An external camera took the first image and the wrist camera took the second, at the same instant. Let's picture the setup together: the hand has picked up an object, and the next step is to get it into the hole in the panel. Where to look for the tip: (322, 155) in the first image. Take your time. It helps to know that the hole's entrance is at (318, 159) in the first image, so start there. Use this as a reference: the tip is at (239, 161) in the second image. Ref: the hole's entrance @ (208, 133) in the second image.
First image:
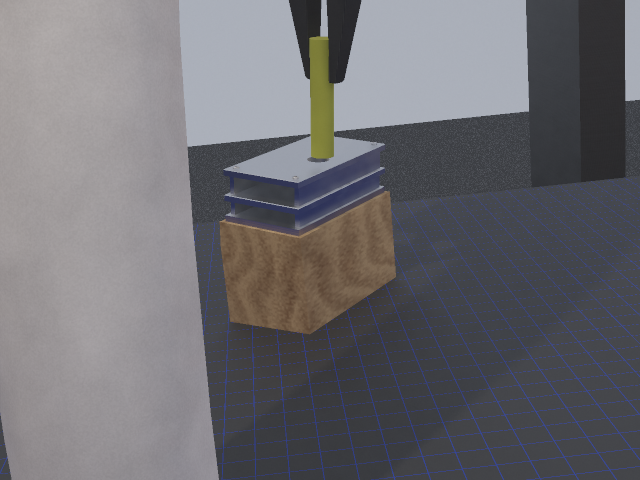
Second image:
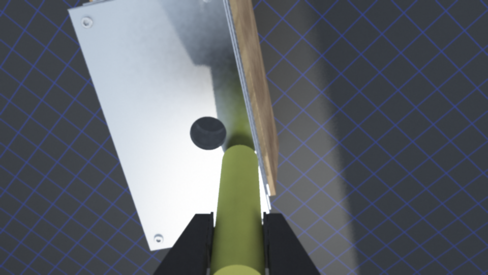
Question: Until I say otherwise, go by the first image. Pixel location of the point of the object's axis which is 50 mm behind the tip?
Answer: (321, 73)

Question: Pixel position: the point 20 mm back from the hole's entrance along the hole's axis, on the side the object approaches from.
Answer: (318, 127)

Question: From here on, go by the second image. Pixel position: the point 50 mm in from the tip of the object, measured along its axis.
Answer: (238, 238)

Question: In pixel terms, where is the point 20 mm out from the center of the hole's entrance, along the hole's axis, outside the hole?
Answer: (203, 155)

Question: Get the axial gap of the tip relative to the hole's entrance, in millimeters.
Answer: 6.3 mm

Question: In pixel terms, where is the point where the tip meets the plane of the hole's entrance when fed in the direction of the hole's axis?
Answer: (240, 154)

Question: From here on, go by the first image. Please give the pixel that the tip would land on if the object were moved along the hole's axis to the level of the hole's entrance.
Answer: (322, 165)

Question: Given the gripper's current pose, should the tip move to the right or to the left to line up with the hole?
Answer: left

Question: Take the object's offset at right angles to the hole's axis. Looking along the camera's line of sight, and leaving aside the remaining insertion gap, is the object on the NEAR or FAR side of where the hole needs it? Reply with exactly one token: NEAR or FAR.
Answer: NEAR
